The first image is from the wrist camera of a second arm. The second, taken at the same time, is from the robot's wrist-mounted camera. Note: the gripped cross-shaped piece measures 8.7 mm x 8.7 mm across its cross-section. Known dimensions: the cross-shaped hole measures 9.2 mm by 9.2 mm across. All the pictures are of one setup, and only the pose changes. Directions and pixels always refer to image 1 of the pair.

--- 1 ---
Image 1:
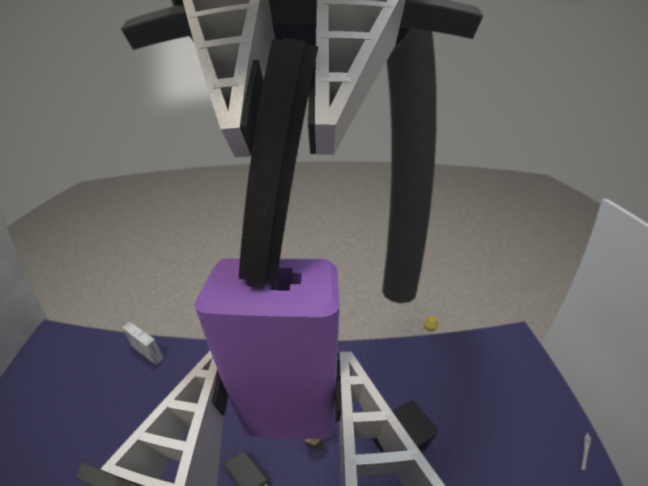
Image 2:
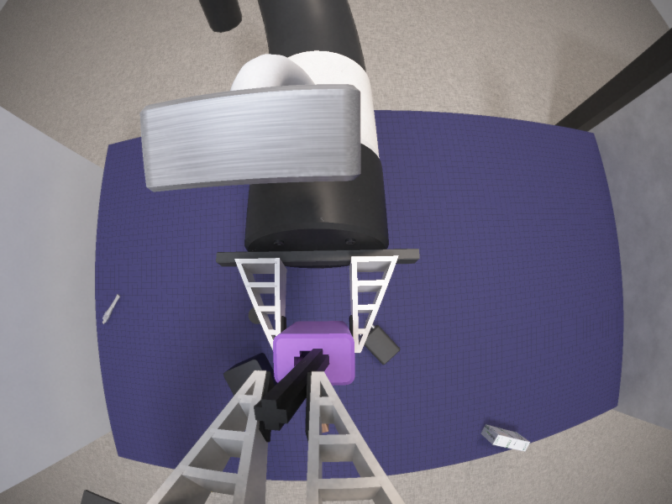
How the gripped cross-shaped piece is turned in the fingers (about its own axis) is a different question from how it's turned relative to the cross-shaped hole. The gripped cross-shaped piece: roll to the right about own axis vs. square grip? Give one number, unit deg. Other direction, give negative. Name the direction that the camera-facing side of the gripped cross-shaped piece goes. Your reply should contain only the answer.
2.0
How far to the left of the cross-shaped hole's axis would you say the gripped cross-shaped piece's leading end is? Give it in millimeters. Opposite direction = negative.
5.4
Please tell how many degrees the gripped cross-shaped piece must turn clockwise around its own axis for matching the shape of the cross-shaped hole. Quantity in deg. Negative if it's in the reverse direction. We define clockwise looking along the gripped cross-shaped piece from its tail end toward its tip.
1.5
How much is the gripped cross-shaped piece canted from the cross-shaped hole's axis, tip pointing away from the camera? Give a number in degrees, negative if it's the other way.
-2.7
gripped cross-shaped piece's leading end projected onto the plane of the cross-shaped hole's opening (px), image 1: (258, 281)
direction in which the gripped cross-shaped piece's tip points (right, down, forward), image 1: [-0.19, 0.90, 0.40]

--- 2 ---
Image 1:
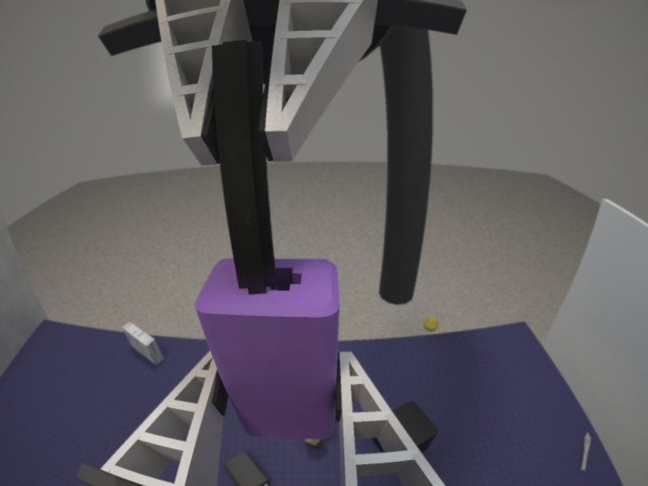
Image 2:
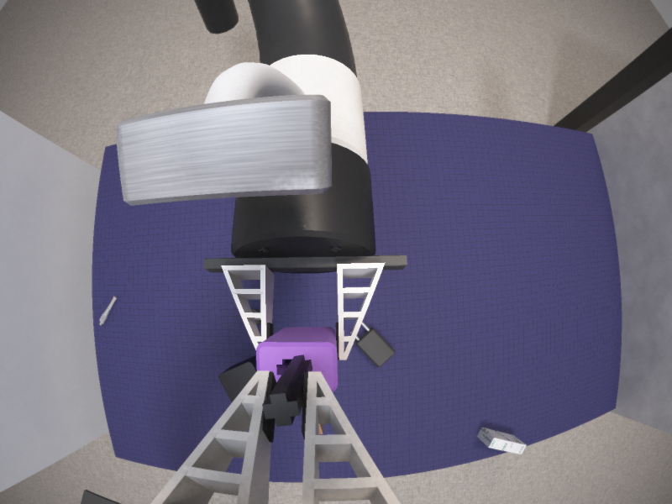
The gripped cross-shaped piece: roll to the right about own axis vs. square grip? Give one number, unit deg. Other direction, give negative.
8.8
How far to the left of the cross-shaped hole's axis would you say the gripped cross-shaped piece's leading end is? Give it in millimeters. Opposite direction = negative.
5.7
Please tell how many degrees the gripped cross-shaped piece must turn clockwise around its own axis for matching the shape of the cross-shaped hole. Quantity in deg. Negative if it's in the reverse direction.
8.8
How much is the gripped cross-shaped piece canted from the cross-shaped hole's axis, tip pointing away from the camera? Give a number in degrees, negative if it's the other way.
0.0
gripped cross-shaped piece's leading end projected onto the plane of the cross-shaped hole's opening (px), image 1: (258, 283)
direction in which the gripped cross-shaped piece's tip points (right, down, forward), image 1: [0.00, 0.87, 0.49]

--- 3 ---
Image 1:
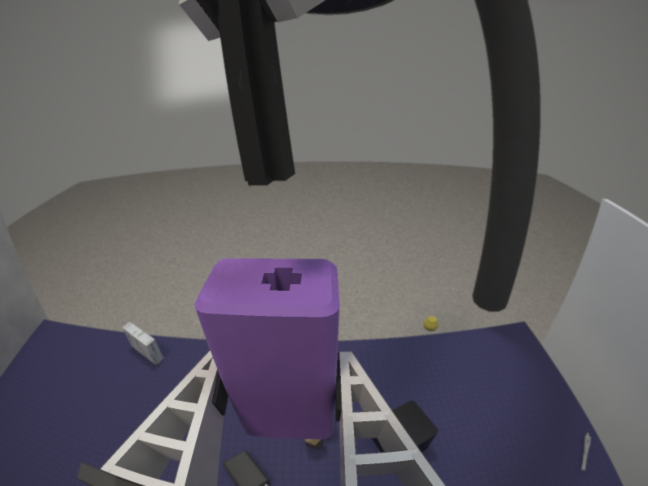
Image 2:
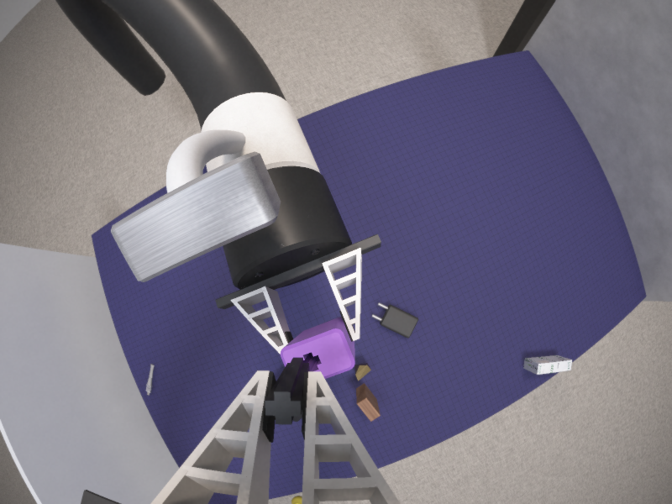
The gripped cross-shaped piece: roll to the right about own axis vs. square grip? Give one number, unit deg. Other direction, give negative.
0.0
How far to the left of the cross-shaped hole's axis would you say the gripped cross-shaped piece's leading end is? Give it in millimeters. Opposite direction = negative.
0.8
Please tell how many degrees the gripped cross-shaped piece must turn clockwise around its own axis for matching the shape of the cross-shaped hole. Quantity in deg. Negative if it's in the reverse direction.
-20.6
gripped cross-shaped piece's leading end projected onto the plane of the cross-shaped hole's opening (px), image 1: (279, 289)
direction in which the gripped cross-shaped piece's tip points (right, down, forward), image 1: [0.11, 0.86, 0.49]

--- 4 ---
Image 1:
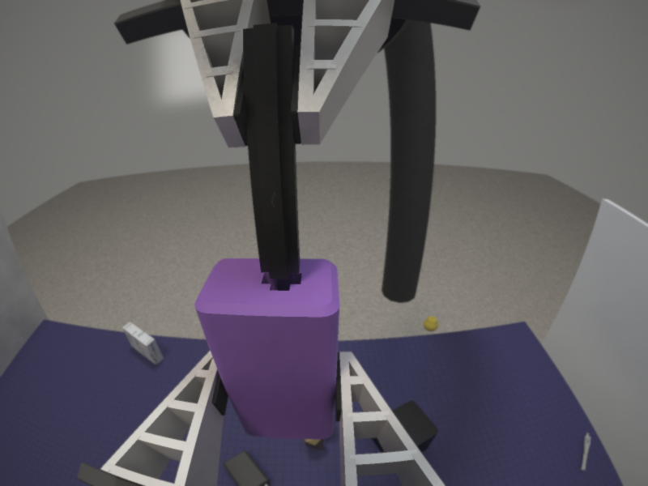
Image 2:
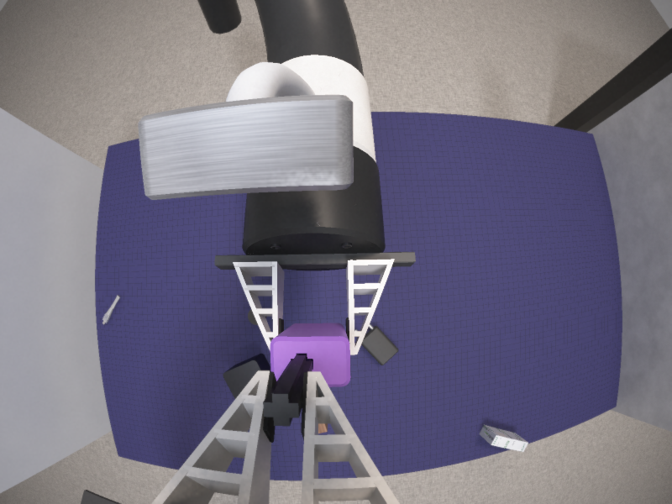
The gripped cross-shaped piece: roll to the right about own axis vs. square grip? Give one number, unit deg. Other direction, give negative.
0.0
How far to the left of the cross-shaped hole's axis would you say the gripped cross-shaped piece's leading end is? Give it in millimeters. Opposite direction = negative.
0.0
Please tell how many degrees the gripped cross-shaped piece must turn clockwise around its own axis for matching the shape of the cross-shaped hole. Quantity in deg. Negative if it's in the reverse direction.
0.0
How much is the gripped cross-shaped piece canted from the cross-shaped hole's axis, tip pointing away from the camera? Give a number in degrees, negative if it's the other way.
0.0
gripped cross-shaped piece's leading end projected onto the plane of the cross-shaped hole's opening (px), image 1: (281, 278)
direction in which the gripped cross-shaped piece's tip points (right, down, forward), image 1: [0.00, 0.87, 0.49]
